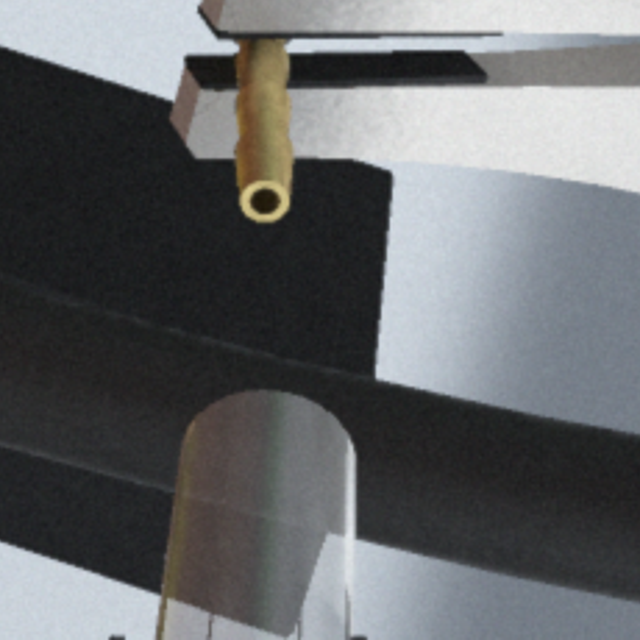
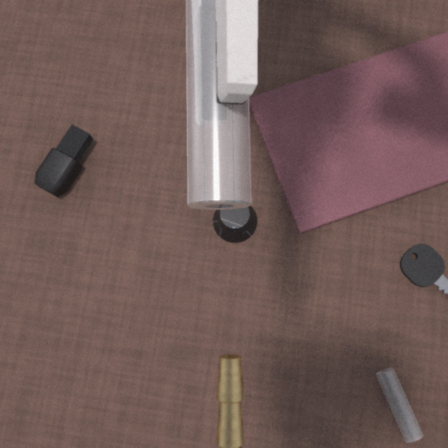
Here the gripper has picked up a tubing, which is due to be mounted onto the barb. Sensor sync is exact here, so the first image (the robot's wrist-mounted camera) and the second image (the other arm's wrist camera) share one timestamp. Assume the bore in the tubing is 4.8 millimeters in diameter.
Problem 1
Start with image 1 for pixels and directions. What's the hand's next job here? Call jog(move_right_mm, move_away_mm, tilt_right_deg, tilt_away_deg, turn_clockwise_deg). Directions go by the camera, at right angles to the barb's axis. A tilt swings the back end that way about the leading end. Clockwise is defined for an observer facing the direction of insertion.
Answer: jog(0.1, -1.7, 4, 0, 0)
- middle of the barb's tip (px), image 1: (265,201)
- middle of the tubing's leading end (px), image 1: (268,457)
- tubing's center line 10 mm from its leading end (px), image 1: (257,592)
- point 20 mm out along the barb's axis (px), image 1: (268,395)
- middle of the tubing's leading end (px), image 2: (219,206)
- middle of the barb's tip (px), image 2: (230,356)
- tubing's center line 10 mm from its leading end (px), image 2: (218,144)
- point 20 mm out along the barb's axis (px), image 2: (230,227)
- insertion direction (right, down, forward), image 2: [0.00, 1.00, -0.07]
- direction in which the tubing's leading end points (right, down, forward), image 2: [0.02, 0.99, -0.14]
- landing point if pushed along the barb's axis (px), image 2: (219,357)
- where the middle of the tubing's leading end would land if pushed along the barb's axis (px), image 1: (263,222)
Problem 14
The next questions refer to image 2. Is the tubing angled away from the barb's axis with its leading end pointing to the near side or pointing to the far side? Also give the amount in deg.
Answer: 4° to the near side
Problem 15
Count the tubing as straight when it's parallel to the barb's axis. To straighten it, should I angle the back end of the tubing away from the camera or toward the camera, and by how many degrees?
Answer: Toward the camera, 4 degrees
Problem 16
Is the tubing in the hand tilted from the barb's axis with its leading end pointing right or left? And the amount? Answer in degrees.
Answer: 1° right
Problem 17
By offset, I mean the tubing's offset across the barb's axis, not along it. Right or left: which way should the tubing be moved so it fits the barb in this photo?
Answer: right
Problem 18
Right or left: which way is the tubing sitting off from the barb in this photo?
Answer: left
